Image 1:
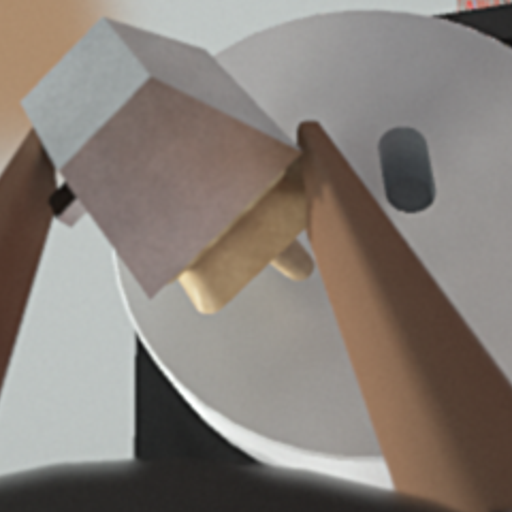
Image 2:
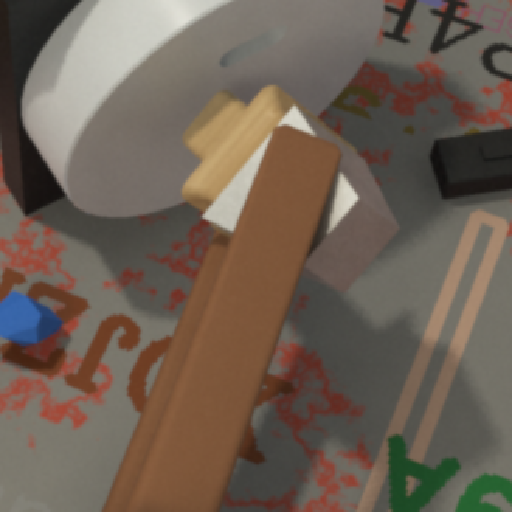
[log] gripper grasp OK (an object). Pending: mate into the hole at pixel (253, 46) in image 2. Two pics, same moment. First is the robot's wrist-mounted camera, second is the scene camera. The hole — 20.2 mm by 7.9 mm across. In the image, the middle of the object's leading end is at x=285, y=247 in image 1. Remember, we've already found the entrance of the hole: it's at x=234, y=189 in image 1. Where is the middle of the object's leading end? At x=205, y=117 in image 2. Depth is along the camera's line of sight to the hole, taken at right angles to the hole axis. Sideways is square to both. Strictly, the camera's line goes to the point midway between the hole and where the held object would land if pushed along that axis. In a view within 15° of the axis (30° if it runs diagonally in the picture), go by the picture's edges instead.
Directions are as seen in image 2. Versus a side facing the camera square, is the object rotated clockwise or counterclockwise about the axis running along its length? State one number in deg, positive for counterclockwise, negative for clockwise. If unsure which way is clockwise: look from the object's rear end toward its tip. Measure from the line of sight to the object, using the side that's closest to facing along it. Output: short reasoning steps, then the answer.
Across its tip, its midline runs from x=184, y=142 to x=226, y=91
Square to the camera, that would run from x=183, y=141 to x=228, y=92
So it's rolled about 4° counterclockwise
So: 4
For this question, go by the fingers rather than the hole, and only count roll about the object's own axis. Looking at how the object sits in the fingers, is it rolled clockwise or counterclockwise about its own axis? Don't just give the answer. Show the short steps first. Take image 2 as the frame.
Across its tip, its midline runs from x=184, y=142 to x=226, y=91
Square in the fingers, that would run from x=178, y=133 to x=232, y=101
So it's rolled about 30° counterclockwise
So: counterclockwise
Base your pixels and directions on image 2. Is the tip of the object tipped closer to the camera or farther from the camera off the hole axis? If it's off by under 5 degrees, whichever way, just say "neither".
farther
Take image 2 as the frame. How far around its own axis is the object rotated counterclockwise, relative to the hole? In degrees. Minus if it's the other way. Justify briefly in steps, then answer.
Across its tip, its midline runs from x=184, y=142 to x=226, y=91
Matched to the hole, that would run from x=178, y=132 to x=233, y=102
So it's rolled about 31° counterclockwise
So: 31
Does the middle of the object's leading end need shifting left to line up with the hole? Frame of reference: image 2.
no
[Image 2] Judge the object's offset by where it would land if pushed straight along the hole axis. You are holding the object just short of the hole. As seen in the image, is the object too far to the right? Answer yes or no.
No
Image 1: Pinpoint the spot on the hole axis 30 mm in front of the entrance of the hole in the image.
x=202, y=114
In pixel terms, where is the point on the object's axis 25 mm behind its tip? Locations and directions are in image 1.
x=212, y=190
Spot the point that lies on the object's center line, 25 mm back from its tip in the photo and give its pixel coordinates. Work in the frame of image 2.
x=261, y=167
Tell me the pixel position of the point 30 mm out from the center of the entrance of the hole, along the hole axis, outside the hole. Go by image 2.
x=318, y=135
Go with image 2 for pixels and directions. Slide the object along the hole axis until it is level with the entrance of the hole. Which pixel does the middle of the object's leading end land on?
x=191, y=97
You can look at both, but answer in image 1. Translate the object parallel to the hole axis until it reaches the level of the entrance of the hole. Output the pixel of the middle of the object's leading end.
x=291, y=261
